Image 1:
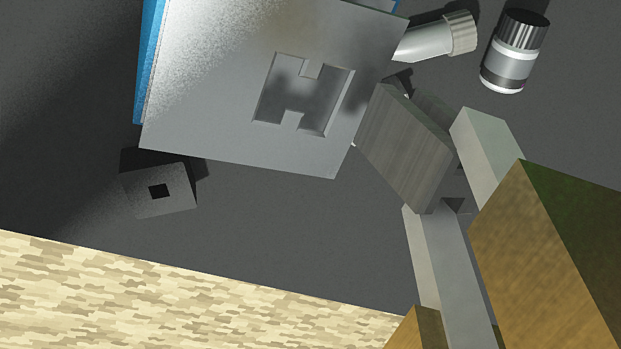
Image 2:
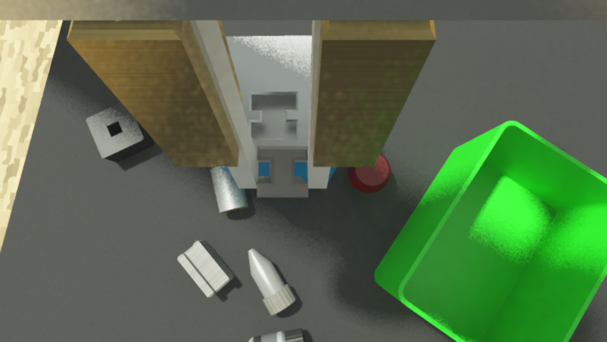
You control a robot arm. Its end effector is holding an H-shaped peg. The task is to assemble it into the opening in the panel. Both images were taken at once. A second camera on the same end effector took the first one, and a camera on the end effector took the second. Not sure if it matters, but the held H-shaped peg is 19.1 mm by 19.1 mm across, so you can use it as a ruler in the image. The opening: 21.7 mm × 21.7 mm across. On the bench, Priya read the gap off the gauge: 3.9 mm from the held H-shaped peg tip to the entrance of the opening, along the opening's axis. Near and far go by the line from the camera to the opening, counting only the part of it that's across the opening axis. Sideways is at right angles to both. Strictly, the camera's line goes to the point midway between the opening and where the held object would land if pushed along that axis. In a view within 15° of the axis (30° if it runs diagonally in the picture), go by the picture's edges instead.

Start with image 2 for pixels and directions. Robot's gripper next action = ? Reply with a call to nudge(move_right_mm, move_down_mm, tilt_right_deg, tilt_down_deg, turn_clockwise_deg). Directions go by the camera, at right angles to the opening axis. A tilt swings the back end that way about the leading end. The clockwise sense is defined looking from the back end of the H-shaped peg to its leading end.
nudge(-3.0, -25.4, -6, -12, -1)
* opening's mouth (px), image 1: [302, 97]
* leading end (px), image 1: [389, 113]
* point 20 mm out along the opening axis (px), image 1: [316, 138]
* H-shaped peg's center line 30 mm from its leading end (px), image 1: [449, 172]
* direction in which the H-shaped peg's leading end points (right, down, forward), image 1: [-0.41, -0.57, 0.72]
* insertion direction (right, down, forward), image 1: [-0.19, -0.63, 0.75]
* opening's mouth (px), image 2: [273, 115]
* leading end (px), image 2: [278, 166]
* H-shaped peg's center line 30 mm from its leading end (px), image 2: [282, 170]
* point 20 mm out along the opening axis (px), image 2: [270, 102]
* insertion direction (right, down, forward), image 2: [0.00, 0.14, 0.99]
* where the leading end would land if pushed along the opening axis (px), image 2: [279, 167]
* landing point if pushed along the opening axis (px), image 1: [385, 106]
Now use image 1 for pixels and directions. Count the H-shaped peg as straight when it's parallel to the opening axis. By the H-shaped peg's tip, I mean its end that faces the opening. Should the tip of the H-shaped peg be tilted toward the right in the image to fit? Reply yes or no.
yes
